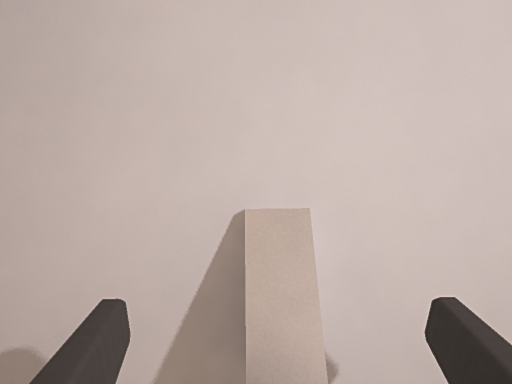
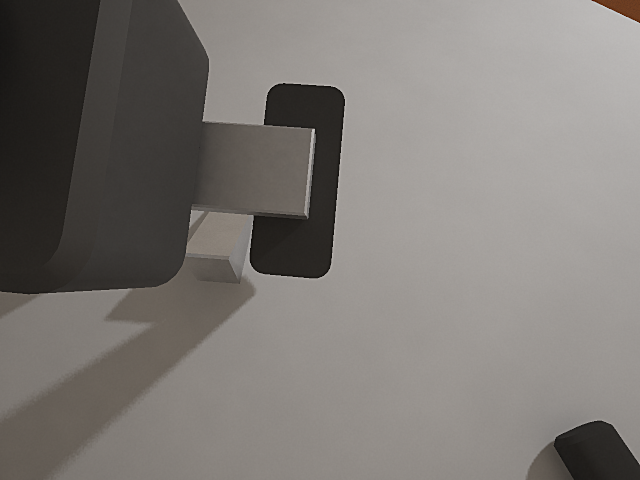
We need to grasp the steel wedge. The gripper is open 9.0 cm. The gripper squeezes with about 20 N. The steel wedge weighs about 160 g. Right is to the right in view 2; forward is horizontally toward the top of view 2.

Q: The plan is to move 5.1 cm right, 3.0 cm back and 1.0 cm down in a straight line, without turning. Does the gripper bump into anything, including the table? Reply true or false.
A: true
